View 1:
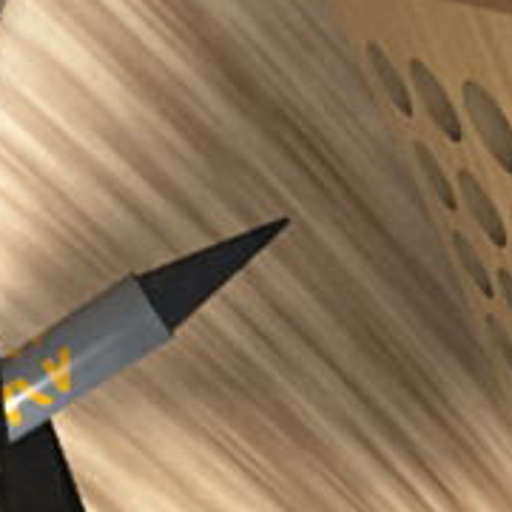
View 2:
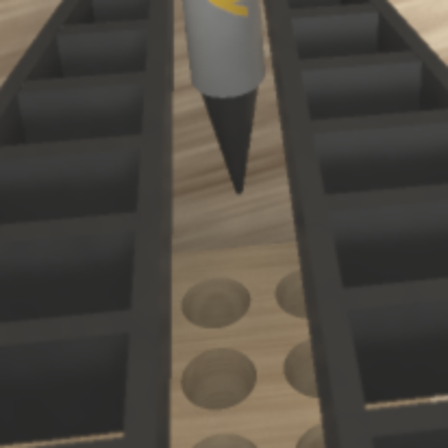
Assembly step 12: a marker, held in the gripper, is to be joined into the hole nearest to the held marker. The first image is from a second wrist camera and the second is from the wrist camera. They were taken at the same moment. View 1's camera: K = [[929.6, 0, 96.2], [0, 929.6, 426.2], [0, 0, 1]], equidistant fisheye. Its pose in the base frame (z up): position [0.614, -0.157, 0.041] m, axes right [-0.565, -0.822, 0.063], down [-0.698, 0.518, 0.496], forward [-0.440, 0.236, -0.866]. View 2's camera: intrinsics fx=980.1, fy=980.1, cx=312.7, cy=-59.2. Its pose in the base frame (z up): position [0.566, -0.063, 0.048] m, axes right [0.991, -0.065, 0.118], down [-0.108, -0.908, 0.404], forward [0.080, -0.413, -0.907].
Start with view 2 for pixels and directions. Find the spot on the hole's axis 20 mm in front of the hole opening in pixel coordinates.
(208, 208)
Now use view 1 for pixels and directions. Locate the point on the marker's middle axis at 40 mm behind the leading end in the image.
(55, 368)
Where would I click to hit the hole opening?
(434, 175)
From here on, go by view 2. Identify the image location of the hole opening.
(216, 302)
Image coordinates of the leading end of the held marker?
(239, 192)
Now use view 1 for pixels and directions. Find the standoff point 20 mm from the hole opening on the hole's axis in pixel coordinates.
(318, 241)
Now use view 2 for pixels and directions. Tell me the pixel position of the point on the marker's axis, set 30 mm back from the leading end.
(224, 36)
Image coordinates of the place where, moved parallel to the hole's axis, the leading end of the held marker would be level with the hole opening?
(245, 296)
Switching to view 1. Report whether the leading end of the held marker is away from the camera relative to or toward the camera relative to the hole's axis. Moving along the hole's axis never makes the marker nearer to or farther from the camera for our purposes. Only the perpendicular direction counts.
Toward
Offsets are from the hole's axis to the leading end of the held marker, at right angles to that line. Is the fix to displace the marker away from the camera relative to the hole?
Yes
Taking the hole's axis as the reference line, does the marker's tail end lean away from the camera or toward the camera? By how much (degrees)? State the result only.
Toward, 2°
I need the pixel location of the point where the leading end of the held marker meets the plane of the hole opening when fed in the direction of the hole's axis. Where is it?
(419, 144)
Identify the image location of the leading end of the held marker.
(288, 219)
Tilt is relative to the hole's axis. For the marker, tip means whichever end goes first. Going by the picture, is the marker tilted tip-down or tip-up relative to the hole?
tip-up
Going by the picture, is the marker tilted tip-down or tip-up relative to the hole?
tip-up
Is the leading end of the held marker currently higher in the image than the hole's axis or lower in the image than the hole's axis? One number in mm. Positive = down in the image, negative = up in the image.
-5
